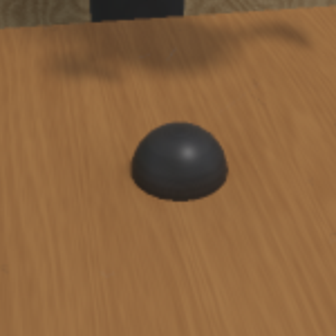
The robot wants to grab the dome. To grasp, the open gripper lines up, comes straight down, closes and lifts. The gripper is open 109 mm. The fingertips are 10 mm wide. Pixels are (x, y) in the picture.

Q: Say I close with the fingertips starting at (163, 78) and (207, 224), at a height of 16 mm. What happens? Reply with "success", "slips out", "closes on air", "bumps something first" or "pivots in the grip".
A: slips out
